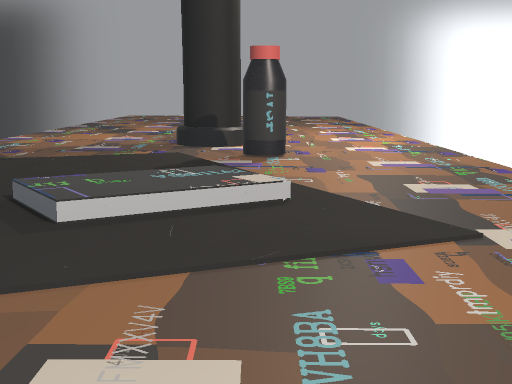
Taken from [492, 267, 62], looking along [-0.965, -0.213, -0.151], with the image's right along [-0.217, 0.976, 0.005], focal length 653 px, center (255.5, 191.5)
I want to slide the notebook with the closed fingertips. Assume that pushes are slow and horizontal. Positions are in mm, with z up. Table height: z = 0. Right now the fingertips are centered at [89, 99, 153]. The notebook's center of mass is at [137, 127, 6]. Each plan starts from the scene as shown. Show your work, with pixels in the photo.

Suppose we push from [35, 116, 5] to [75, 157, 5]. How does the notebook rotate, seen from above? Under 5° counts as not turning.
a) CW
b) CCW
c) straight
Center of mass: [151, 189]
Path: [189, 169] to [229, 178]
Looking along the push, its line passes 66 mm left of the center of mass.
Pushing on the left turns it clockwise.
Answer: a

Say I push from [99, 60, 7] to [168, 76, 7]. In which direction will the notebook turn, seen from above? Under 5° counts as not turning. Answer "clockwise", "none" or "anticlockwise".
Center of mass: [151, 189]
Path: [77, 175] to [45, 191]
Looking along the push, its line passes 56 mm right of the center of mass.
Pushing on the right turns it counterclockwise.
Answer: anticlockwise
